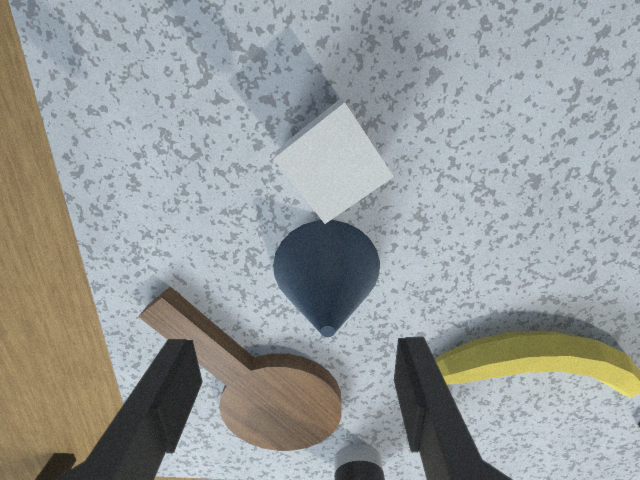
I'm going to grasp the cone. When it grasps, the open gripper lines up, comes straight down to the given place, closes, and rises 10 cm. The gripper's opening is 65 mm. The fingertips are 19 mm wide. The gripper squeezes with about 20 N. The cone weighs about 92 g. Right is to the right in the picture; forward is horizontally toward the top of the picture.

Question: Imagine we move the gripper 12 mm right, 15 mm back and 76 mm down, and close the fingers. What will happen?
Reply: It slips out as the fingers close.

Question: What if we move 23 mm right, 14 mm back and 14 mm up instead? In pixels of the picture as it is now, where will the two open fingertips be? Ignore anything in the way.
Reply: [265, 428] and [475, 427]

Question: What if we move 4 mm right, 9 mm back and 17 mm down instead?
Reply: [226, 344] and [393, 343]

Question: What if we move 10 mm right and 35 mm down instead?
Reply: [250, 298] and [403, 297]

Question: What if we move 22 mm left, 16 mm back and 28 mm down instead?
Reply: [175, 339] and [326, 338]

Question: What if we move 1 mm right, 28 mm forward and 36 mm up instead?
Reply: [118, 392] and [453, 389]

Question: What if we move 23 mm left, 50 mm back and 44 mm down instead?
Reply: [197, 369] and [323, 367]

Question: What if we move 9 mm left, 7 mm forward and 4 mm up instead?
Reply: [160, 353] and [369, 351]
